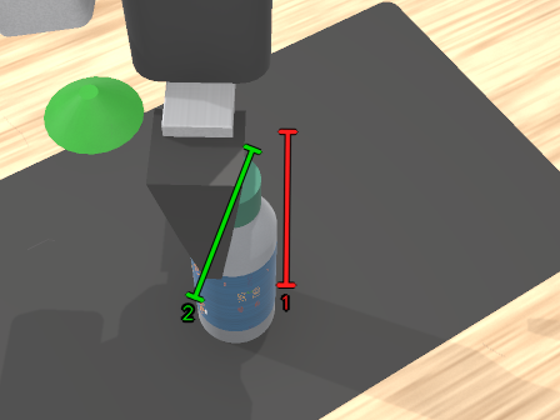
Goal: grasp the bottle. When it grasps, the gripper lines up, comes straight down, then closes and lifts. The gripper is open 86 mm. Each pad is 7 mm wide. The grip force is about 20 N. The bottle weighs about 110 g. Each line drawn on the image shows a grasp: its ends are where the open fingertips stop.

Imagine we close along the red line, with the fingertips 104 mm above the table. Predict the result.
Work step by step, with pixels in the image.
Open fingertips: (286, 285) and (287, 131)
Way in: clear.
Between the pads: nothing. They close 8 mm to the side of it.
Answer: The fingers miss it, and close on air.
